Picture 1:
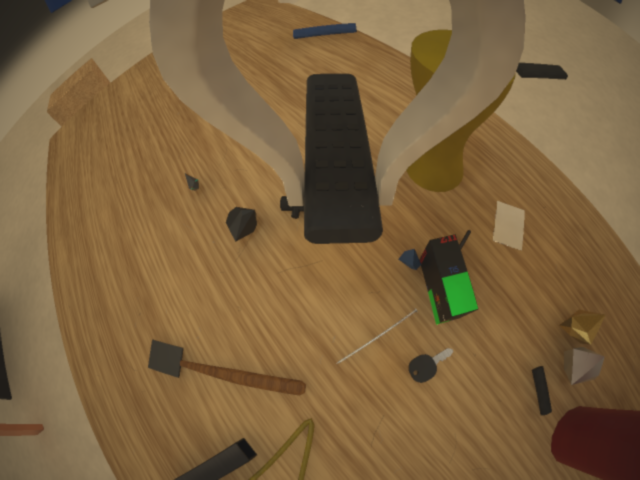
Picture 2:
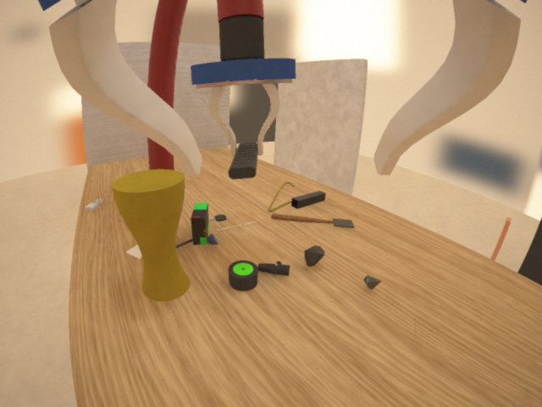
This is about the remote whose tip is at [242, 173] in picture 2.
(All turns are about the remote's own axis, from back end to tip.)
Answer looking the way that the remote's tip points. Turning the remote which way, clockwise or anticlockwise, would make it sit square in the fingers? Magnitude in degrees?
2° anticlockwise
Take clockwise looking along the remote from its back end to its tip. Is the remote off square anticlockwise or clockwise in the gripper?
clockwise
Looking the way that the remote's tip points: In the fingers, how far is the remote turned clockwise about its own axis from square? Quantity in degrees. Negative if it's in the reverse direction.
+2
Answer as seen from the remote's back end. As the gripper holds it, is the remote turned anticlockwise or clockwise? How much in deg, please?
2° clockwise
